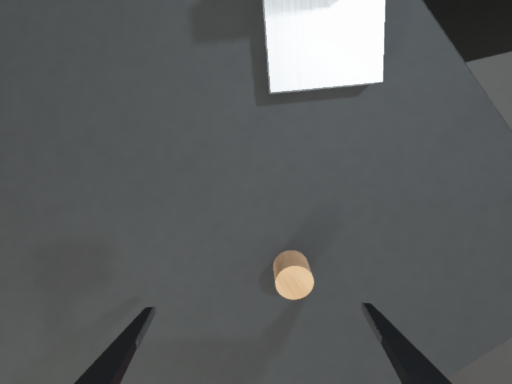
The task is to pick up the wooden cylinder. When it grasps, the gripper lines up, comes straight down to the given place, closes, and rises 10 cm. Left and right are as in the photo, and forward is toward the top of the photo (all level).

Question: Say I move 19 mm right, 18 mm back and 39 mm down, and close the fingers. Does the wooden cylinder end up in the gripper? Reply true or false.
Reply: false

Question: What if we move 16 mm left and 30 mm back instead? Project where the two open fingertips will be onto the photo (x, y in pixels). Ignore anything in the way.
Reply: (132, 354) and (326, 351)

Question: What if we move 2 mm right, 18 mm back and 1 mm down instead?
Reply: (162, 335) and (359, 331)

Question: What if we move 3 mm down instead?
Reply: (157, 305) and (358, 301)

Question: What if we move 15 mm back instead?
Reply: (158, 333) and (357, 329)
